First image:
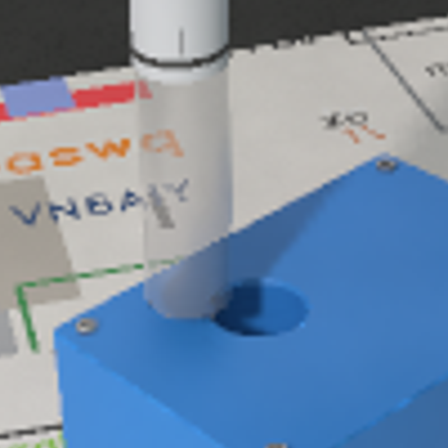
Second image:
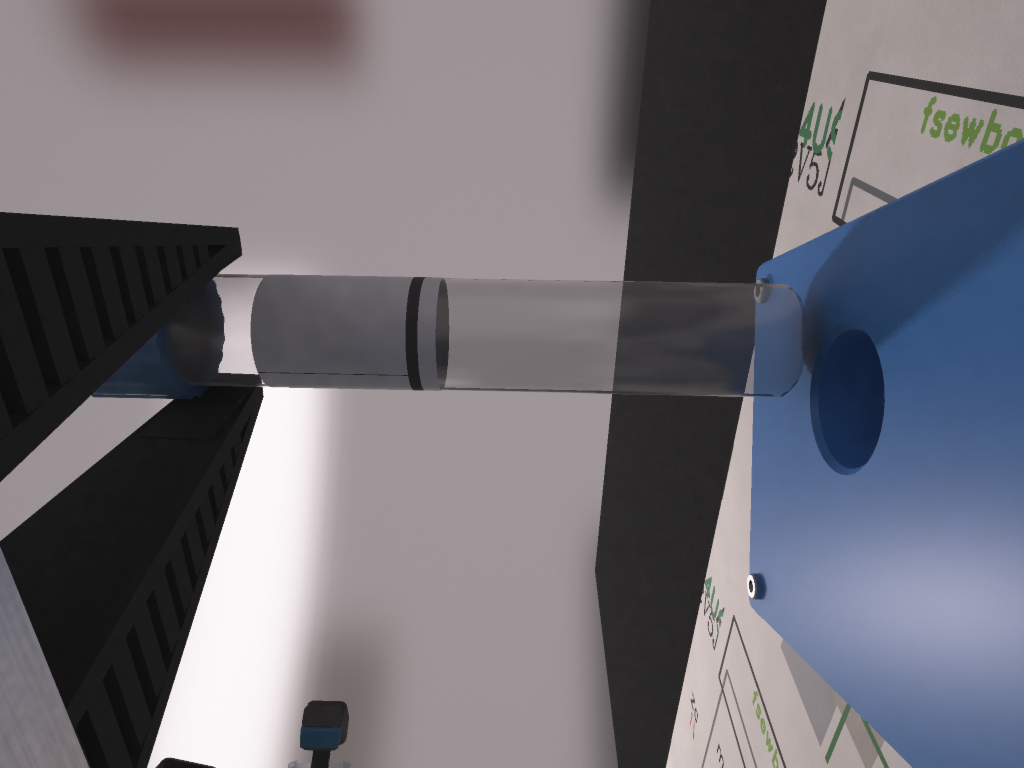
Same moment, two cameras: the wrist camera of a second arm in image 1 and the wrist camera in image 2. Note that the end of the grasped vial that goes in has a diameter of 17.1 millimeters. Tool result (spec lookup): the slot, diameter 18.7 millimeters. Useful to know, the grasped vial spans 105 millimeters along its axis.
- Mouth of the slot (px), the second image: (843, 398)
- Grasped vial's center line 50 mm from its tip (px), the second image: (455, 334)
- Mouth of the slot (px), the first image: (258, 306)
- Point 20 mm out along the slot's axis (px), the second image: (693, 395)
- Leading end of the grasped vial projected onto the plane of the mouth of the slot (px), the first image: (189, 312)
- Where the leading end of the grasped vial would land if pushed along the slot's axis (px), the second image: (808, 341)
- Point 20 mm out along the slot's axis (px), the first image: (258, 221)
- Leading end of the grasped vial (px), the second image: (785, 341)
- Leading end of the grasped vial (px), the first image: (188, 298)
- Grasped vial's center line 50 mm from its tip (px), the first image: (181, 70)
